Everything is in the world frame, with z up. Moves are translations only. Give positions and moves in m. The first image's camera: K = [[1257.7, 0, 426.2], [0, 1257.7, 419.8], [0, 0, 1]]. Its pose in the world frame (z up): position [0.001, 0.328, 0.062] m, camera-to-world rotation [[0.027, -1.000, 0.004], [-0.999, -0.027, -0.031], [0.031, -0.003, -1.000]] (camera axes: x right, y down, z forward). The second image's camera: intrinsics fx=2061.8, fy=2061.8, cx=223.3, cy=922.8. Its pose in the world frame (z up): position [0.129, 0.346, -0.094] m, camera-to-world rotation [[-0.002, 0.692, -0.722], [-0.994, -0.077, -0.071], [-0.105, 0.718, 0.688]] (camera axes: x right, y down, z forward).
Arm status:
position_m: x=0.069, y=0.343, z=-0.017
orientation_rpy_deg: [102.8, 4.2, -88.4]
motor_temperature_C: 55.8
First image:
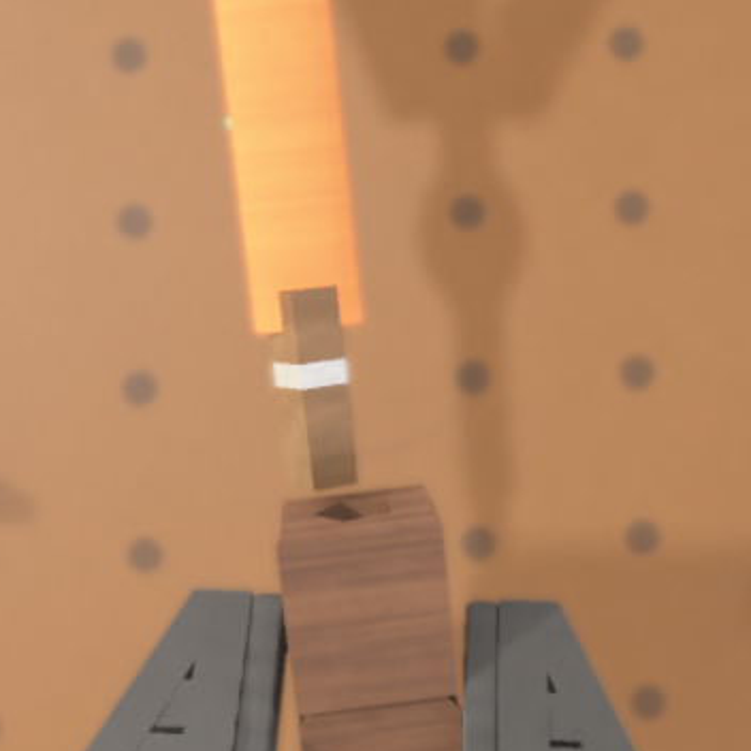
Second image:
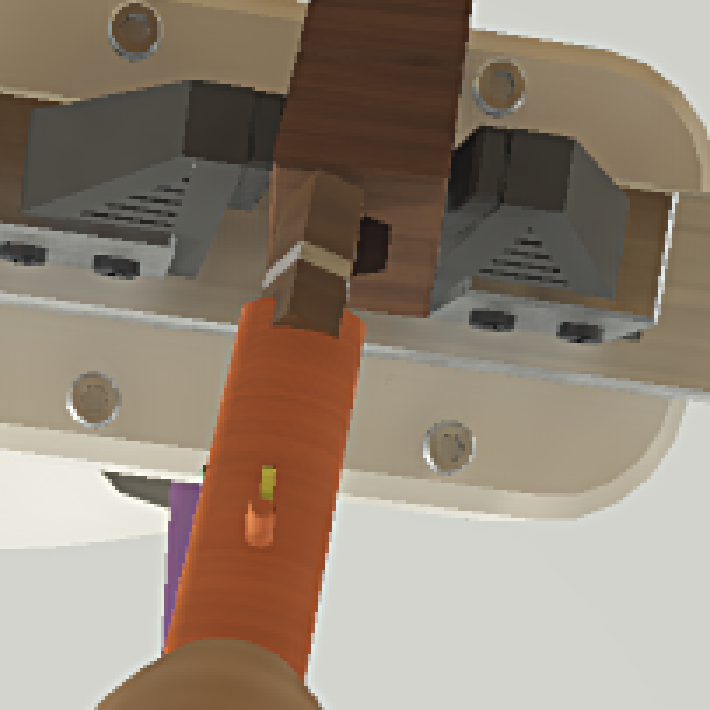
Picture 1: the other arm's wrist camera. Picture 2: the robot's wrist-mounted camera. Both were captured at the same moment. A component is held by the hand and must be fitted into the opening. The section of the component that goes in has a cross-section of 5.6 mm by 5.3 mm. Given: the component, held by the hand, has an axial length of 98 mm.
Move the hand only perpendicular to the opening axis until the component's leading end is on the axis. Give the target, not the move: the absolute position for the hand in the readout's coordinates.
x=0.069, y=0.341, z=-0.013
